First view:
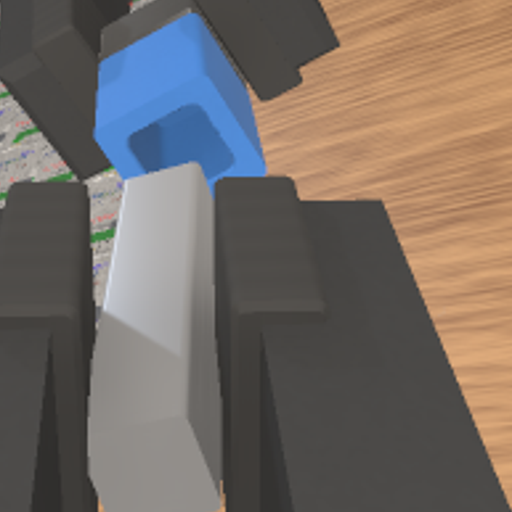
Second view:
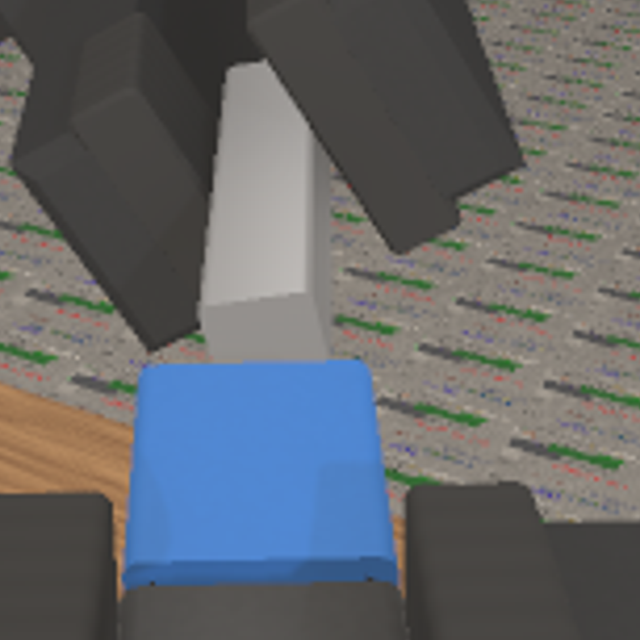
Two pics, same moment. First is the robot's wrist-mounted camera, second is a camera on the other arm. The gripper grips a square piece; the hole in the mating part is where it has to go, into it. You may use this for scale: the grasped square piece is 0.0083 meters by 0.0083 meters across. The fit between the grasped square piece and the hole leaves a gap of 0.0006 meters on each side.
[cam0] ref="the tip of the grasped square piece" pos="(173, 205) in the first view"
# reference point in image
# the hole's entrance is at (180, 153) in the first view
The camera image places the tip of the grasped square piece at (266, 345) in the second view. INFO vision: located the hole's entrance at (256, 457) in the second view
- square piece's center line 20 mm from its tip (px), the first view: (161, 336)
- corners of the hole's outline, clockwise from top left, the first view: (123, 140), (196, 101), (237, 166), (166, 203)
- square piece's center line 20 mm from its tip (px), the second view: (274, 188)
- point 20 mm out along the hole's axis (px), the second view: (251, 286)
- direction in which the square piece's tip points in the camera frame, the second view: [-0.07, 0.46, -0.88]
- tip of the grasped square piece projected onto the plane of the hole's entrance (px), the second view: (270, 443)
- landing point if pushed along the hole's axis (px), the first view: (169, 149)
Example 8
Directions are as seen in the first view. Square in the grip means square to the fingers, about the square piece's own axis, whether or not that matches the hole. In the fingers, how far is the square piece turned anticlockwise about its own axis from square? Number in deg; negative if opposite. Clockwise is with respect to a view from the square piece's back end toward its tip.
18
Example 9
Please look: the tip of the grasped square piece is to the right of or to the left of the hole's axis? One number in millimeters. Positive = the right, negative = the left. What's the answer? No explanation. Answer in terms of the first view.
-1.3
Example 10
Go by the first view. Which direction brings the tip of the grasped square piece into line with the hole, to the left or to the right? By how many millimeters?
1.3 mm right
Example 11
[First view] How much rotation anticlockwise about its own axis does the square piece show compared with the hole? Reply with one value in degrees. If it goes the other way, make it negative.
-11
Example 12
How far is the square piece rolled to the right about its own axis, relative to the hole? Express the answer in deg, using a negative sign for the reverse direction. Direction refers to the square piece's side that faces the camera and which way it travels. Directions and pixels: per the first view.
11
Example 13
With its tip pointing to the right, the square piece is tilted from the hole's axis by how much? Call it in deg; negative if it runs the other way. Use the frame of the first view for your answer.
5
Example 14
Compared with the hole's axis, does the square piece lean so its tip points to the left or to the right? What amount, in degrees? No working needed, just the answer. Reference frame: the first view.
5° right
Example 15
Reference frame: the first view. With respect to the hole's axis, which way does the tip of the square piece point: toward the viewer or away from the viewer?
away
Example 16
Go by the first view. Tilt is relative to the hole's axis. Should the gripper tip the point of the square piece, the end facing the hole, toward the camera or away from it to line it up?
Toward the camera
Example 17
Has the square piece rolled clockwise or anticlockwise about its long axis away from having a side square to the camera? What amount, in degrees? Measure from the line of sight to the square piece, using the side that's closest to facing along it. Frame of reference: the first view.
24° anticlockwise
